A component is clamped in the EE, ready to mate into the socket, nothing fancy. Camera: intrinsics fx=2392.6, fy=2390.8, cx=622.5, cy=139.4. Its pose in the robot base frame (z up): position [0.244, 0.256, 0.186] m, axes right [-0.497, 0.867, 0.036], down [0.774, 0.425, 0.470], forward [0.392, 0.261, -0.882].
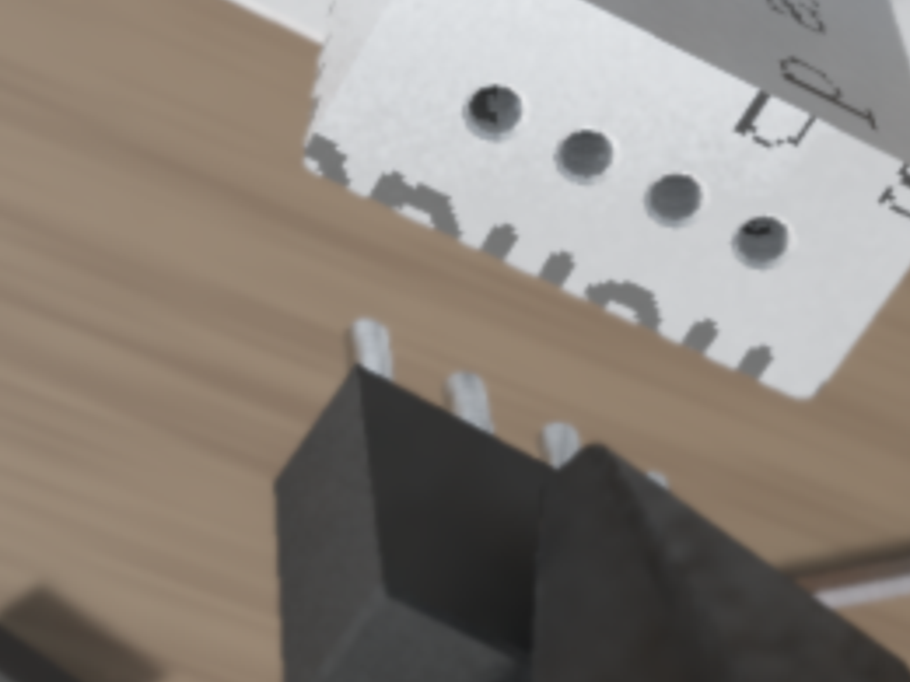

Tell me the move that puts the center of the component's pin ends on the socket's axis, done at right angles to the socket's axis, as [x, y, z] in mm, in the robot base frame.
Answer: [-6.5, 3.2, 0.0]

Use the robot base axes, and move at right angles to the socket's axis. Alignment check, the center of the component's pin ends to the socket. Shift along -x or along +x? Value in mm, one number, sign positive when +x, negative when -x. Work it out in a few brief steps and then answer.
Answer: Move right ≈ 6.1 mm, along [-0.51, 0.86, 0.00]
Move to the far side ≈ -3.9 mm, along [0.86, 0.51, 0.00]
x: 6.1 × -0.51 + -3.9 × 0.86 = -6.5 mm
Answer: -6.5

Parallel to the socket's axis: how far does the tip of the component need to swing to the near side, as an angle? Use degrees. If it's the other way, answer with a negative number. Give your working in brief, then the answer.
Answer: Tip at (510, 417)
10 mm back along its center line: (537, 533)
If it were straight, that would be at (508, 557)
The difference has a component of 21.3 px to the near side
At about 19.67 px/mm, that's 21.3 / 19.67 = 1.1 mm
Its rear end leans asin(1.1 / 10) = 6° that way, so its tip points to the far side
Answer: 6

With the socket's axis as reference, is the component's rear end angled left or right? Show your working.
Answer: Tip at (510, 417)
10 mm back along its center line: (537, 533)
If it were straight, that would be at (508, 557)
The difference has a component of 30.0 px right
At about 24.52 px/mm, that's 30.0 / 24.52 = 1.2 mm
Its rear end leans asin(1.2 / 10) = 7° that way, so its tip points left
Answer: Right

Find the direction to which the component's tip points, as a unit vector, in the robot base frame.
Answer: [0.16, -0.05, -0.99]

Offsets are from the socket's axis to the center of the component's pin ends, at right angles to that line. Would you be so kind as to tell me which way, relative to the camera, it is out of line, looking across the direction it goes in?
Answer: Away from the camera

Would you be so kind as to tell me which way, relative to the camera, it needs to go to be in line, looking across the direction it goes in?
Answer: Toward the camera

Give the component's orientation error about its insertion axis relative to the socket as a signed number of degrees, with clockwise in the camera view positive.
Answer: 5°

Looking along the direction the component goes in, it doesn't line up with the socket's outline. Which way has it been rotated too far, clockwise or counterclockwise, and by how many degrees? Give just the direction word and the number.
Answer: clockwise 5
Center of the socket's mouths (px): (632, 178)
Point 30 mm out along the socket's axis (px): (662, 558)
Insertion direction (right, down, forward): [-0.04, -0.47, 0.88]

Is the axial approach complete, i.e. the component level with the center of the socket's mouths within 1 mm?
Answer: No
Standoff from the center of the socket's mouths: 14.6 mm
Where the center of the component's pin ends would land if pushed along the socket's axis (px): (511, 251)
